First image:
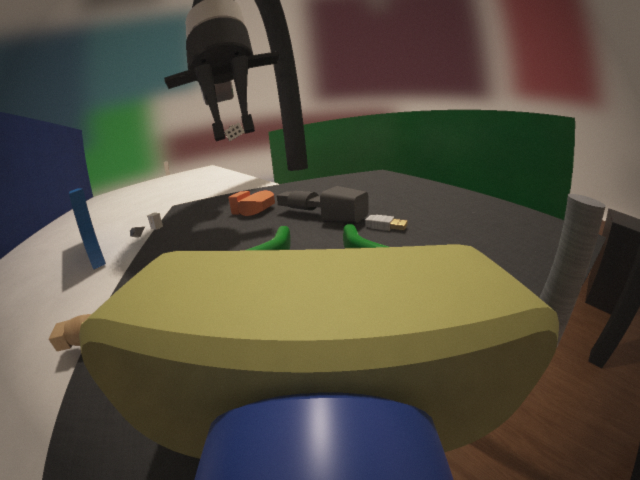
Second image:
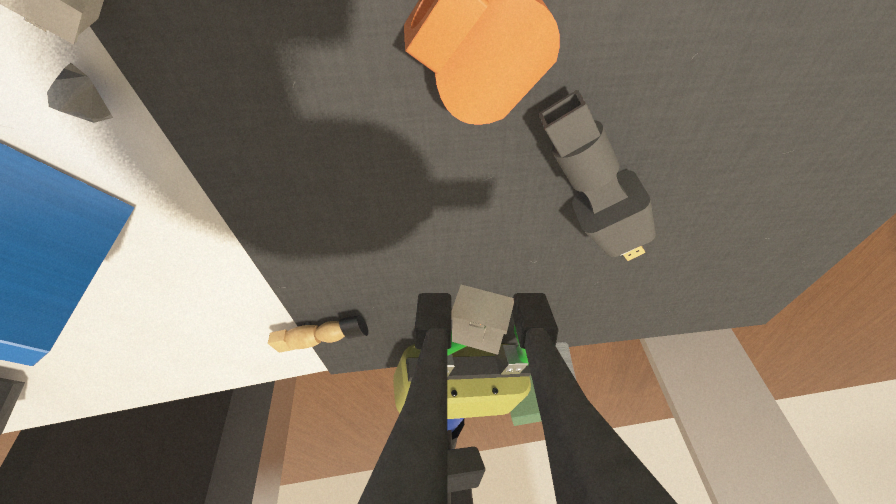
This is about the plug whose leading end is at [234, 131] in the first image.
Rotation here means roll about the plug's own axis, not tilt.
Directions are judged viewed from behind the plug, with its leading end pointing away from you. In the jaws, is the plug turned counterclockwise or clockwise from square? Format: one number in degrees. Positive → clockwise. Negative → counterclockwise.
17
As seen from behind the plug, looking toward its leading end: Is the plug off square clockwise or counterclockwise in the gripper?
Clockwise
